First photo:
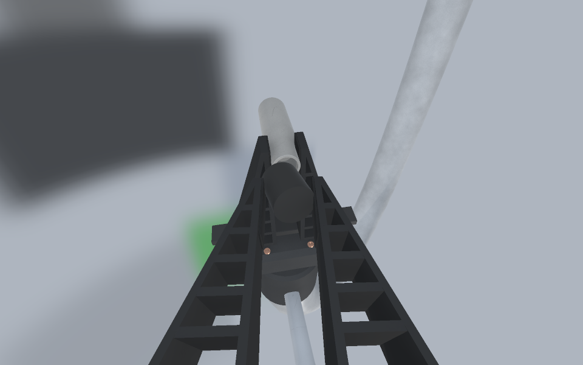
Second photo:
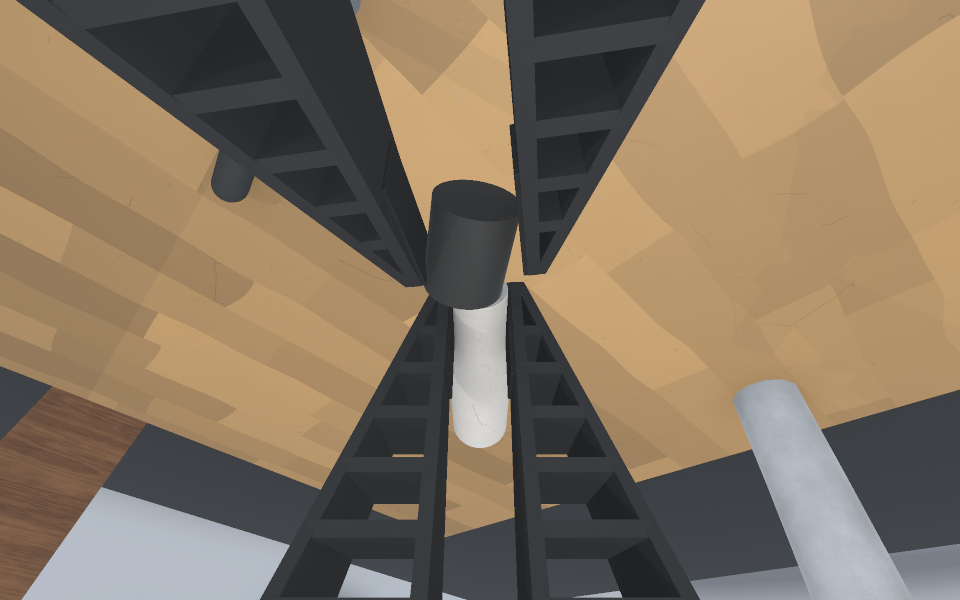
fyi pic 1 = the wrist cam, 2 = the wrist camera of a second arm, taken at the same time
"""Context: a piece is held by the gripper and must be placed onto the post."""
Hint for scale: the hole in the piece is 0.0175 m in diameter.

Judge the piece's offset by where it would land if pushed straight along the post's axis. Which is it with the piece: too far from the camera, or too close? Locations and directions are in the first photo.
Too far from the camera, 3.1 mm.
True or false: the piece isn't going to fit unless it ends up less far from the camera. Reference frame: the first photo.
True
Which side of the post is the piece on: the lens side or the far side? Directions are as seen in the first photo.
the far side
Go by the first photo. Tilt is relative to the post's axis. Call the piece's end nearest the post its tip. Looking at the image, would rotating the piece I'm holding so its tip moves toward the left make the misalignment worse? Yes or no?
Yes
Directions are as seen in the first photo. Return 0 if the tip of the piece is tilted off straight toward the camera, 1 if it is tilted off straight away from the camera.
1
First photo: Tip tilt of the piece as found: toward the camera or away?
As found, the tip is tilted 5.2° away from the camera.
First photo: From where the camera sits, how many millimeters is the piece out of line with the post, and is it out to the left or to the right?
5.1 mm, to the left
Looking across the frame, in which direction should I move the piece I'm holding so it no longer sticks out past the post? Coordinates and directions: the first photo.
To the right.
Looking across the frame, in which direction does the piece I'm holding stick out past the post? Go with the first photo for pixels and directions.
To the left.
